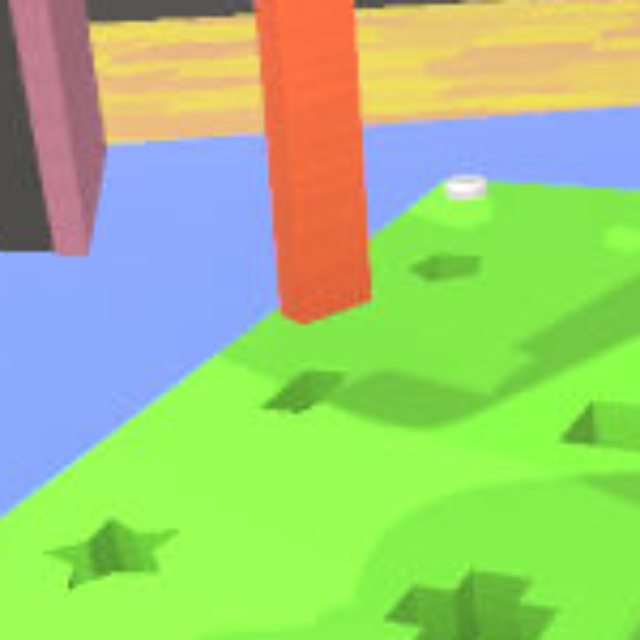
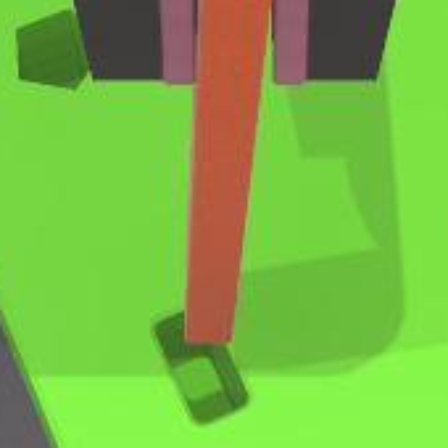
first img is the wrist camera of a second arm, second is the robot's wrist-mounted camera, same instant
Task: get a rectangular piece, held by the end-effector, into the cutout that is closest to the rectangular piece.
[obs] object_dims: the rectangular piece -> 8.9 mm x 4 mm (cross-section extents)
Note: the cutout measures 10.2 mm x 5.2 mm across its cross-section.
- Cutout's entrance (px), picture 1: (305, 387)
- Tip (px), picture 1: (326, 308)
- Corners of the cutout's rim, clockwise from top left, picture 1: (257, 406), (306, 364), (351, 370), (303, 412)
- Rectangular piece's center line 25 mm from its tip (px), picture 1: (309, 64)
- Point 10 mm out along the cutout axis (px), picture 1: (293, 295)
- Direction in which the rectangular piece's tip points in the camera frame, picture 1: [0.05, 0.93, 0.37]
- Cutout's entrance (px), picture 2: (201, 361)
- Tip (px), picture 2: (208, 294)
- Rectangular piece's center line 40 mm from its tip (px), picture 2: (227, 53)
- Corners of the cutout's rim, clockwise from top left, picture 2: (150, 322), (204, 299), (252, 401), (197, 425)
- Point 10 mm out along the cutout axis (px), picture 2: (199, 321)
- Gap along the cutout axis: 8 mm
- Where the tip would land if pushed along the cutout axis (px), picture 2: (209, 326)
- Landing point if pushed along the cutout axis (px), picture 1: (334, 379)

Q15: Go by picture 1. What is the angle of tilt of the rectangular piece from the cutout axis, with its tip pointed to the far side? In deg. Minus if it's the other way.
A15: 1

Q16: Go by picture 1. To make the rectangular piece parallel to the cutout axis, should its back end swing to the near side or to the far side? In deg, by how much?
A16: Far side, 1°

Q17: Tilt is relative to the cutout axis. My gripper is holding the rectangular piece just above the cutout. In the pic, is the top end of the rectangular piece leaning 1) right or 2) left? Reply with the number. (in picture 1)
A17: 1

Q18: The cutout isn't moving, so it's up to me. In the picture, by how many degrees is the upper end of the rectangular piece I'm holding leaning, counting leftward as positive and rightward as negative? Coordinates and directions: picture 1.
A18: -2°

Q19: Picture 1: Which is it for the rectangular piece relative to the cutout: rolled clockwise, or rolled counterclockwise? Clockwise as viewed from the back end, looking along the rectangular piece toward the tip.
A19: Clockwise

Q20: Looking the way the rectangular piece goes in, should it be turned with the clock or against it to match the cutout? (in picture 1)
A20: Against it

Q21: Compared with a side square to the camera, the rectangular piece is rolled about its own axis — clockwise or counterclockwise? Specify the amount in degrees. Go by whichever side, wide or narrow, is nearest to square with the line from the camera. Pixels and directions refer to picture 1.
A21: Counterclockwise, 36°

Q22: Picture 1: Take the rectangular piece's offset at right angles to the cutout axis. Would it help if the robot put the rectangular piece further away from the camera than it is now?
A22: No

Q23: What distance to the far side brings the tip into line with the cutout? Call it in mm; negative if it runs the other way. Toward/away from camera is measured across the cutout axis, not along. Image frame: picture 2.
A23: -3

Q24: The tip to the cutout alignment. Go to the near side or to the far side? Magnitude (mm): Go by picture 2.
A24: Near side, 3 mm
